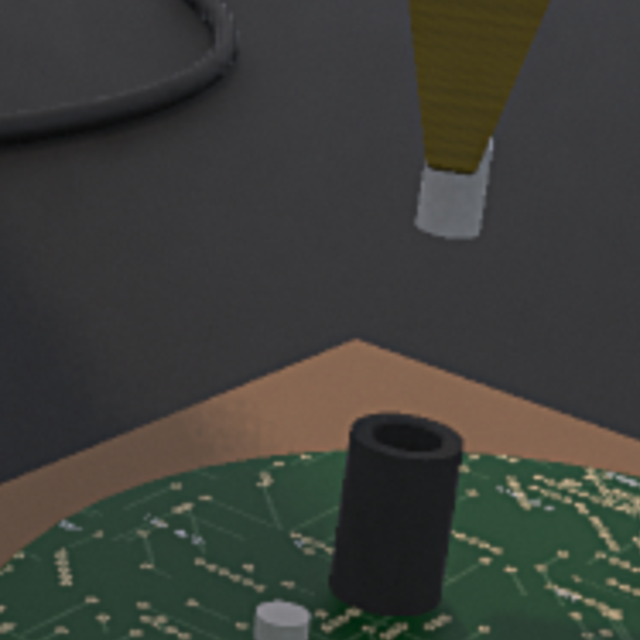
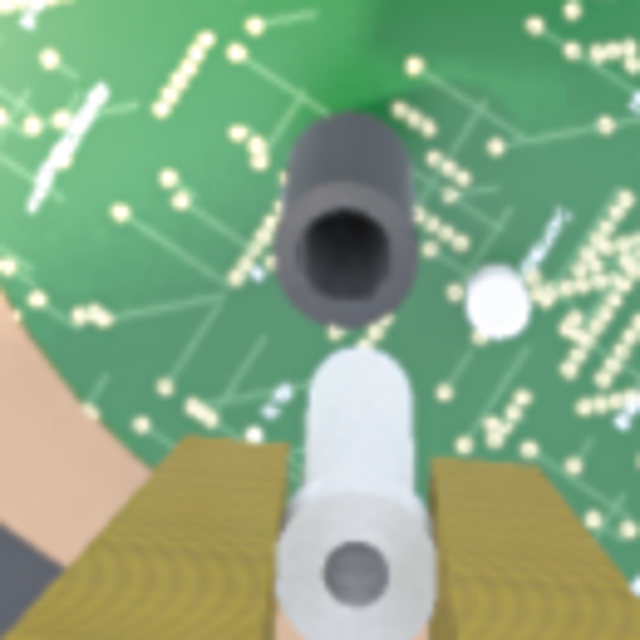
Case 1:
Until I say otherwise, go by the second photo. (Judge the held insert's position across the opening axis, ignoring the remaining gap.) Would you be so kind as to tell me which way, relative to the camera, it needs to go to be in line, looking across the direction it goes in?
Away from the camera
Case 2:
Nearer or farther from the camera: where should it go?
farther
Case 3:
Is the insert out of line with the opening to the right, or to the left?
right
